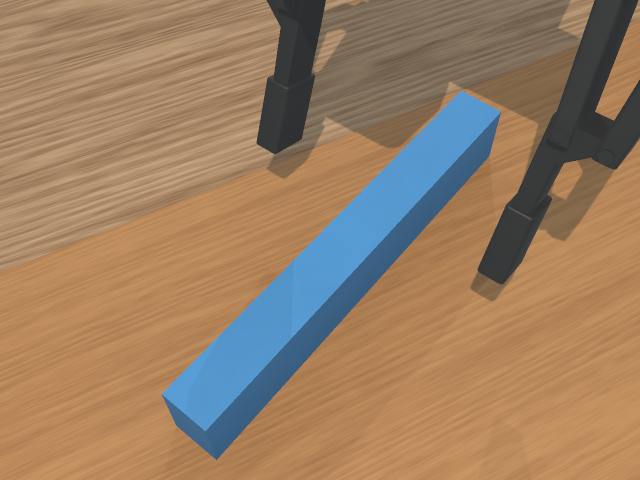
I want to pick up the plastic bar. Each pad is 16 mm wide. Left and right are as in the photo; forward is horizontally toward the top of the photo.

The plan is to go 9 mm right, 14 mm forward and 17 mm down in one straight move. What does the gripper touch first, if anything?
Nothing
